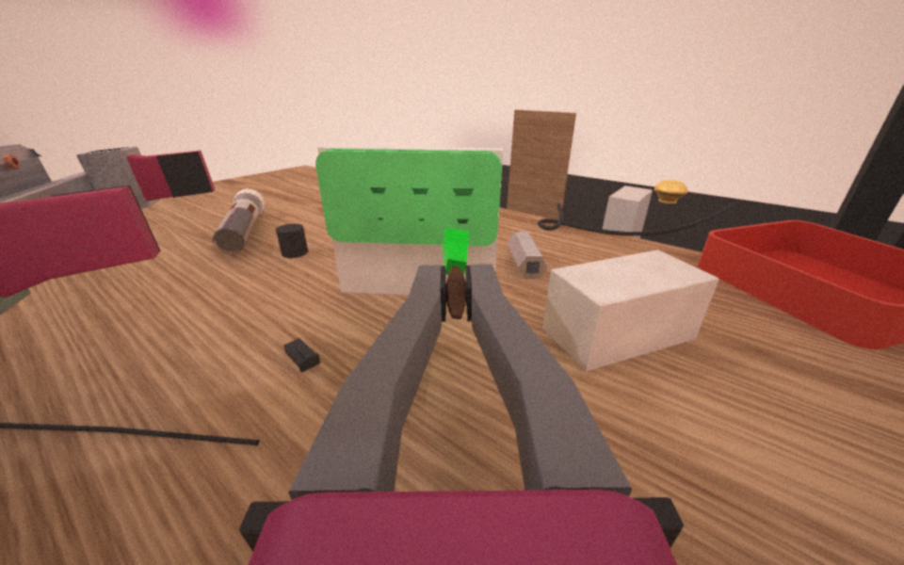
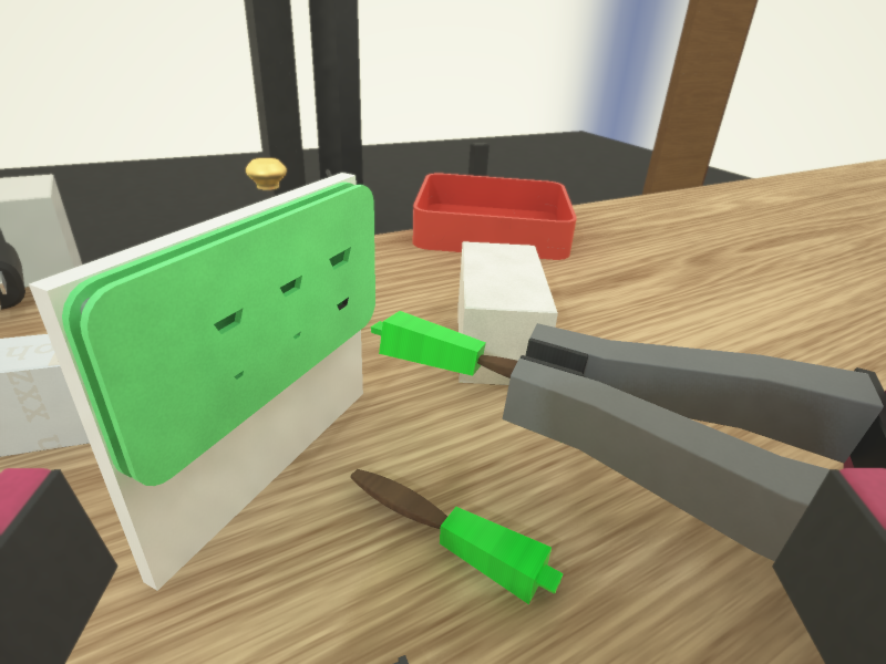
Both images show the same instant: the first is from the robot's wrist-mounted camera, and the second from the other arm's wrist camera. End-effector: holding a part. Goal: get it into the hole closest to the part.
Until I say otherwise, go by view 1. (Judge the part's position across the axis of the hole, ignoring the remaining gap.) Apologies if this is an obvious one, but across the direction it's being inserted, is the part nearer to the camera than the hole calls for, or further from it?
further
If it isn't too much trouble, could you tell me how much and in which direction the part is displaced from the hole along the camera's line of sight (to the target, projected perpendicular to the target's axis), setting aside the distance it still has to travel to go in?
3.5 mm away from the camera
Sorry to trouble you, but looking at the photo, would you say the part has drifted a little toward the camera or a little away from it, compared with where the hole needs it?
away
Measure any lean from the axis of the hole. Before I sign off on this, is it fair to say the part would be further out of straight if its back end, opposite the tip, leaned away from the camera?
Yes
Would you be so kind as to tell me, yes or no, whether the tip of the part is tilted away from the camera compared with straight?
No
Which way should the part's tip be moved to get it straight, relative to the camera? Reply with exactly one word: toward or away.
away
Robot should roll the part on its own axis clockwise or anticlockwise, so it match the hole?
anticlockwise
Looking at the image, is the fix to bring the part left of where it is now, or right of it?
The fix is to bring it right.
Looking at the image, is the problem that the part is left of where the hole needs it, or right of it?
It's left of it.
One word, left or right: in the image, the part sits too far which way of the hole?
left
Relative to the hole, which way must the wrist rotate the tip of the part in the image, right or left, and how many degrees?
Right, 5 degrees
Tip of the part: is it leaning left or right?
Left.
